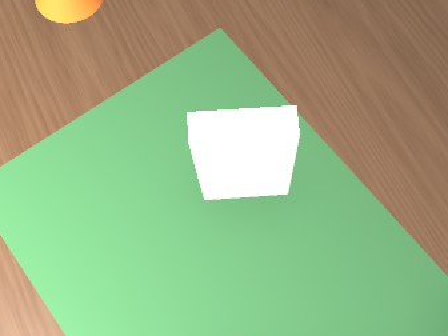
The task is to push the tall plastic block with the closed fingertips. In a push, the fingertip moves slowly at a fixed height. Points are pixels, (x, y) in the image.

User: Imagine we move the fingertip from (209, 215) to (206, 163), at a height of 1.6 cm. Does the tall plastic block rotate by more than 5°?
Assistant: Yes

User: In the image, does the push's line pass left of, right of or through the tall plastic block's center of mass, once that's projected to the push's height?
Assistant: Left of it

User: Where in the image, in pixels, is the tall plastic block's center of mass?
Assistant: (244, 158)

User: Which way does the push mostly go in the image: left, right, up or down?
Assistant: up
